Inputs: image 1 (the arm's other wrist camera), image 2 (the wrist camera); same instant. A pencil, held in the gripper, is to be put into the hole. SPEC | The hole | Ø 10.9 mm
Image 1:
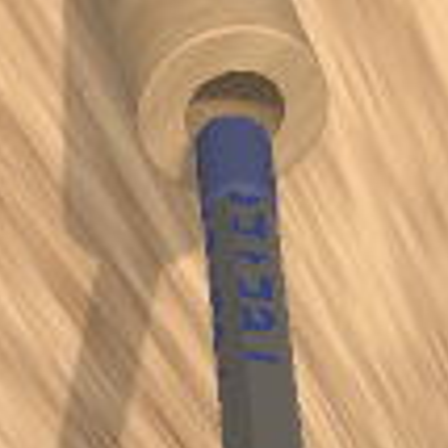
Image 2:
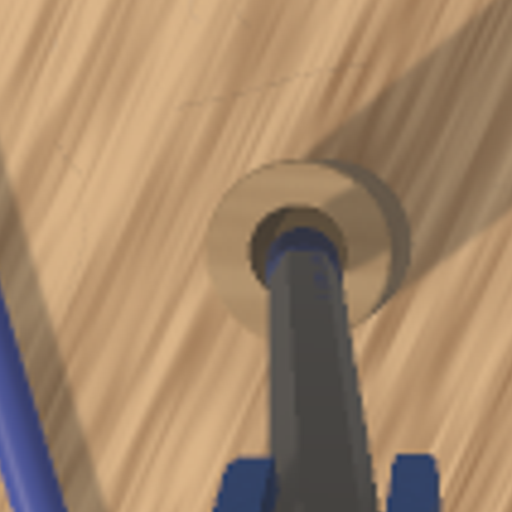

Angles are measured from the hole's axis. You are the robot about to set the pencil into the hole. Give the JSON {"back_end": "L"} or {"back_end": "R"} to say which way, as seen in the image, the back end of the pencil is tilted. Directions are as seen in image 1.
{"back_end": "L"}
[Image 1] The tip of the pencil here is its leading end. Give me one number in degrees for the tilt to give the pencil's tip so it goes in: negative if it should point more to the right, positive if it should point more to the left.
+10.2°
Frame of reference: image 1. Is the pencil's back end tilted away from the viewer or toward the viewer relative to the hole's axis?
Toward
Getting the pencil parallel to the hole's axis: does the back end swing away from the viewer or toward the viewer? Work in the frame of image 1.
Away
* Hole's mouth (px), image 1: (235, 115)
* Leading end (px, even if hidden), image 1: (232, 140)
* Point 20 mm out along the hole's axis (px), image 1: (285, 243)
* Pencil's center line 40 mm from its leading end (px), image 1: (260, 416)
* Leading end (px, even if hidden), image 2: (303, 261)
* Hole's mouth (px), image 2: (298, 253)
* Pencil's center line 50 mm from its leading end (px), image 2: (312, 364)
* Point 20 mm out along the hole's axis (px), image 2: (276, 260)
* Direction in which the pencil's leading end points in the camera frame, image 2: [-0.13, -0.29, 0.95]
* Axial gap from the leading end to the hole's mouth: 3.6 mm
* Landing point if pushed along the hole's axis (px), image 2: (306, 260)
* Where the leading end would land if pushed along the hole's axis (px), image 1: (224, 118)
